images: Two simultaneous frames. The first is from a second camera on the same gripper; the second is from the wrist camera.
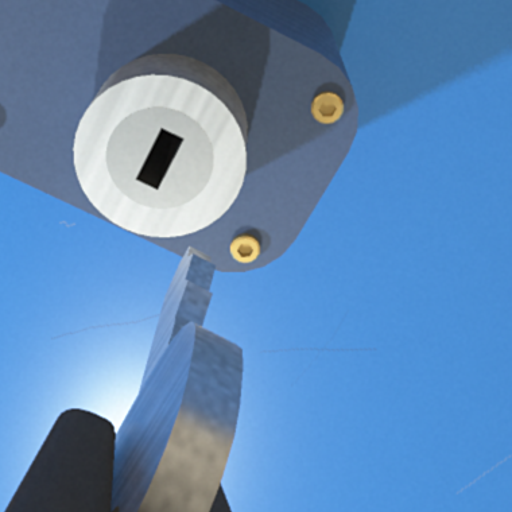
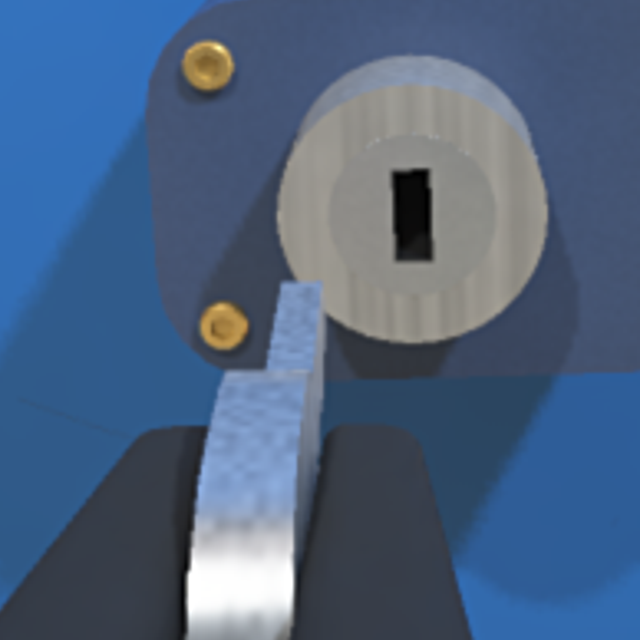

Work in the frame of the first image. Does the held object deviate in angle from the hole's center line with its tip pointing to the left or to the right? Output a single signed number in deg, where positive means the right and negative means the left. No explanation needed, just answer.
2

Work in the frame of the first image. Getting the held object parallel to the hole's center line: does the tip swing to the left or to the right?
left

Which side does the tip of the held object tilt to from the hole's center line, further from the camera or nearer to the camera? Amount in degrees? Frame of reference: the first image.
further, 1°

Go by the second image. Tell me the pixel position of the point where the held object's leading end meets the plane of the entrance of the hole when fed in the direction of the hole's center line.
[327, 214]

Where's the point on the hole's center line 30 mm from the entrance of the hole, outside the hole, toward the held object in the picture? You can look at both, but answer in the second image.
[408, 399]

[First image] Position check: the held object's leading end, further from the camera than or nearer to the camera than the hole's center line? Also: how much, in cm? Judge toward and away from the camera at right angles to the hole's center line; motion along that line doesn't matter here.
further, 0.18 cm

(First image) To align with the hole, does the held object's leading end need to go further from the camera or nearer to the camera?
nearer

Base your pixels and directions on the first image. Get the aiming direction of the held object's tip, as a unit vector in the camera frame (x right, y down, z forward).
[0.08, -0.35, 0.93]

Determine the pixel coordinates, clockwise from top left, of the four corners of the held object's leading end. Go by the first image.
[189, 245], [211, 257], [201, 273], [180, 262]

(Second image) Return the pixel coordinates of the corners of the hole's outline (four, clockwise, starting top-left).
[391, 169], [430, 168], [433, 261], [394, 262]

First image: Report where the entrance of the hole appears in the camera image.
[159, 159]

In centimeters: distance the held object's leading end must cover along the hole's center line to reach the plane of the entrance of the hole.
1.90 cm

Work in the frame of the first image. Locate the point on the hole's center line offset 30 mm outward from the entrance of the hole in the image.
[118, 285]

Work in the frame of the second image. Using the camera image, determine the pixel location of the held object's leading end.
[305, 314]

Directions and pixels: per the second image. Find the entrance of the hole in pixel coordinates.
[412, 215]

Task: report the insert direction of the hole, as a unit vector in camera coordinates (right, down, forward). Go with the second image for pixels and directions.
[0.01, -0.17, 0.99]

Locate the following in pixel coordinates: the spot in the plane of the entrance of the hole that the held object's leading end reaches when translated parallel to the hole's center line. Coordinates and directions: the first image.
[207, 184]

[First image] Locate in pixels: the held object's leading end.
[195, 259]

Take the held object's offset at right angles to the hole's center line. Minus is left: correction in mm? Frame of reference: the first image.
-6.2 mm

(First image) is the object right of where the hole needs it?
yes
